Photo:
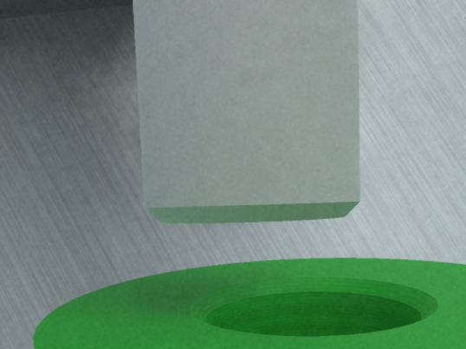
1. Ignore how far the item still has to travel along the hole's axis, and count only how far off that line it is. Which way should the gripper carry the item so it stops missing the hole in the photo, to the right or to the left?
It should carry it to the right.
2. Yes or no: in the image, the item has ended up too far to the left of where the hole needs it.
Yes
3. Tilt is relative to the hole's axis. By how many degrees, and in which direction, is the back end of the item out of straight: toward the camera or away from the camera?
3°, away from the camera
